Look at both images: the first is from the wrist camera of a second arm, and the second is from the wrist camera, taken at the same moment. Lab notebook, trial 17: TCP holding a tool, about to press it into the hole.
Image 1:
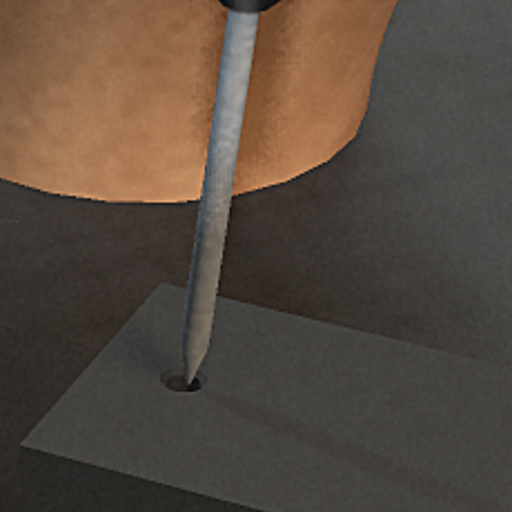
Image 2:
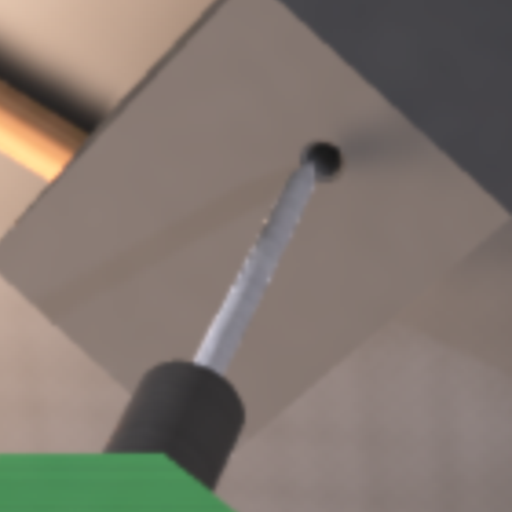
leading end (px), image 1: (188, 383)
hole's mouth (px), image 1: (183, 379)
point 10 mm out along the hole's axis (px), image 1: (191, 255)
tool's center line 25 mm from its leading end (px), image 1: (238, 46)
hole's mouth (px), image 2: (323, 161)
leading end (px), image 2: (311, 162)
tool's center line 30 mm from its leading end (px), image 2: (189, 409)
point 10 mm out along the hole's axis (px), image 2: (282, 223)
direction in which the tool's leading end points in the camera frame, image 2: [0.38, -0.57, 0.73]
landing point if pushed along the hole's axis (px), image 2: (311, 161)
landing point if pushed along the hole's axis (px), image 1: (188, 385)
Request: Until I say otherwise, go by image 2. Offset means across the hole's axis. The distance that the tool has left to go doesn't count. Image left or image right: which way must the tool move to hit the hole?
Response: Image right
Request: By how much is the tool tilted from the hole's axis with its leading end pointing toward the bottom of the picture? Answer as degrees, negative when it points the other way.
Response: -5
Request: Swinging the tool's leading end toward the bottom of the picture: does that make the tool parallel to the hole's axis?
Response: yes
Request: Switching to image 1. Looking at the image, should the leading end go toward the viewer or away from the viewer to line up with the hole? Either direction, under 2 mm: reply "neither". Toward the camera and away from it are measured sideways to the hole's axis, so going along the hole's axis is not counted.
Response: neither
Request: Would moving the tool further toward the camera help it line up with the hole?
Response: No
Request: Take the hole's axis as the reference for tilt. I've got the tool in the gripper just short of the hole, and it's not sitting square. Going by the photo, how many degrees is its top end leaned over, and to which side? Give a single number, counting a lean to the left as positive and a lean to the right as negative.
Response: -4°
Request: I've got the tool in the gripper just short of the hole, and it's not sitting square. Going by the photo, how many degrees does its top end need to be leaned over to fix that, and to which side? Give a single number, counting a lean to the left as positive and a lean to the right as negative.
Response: 4°
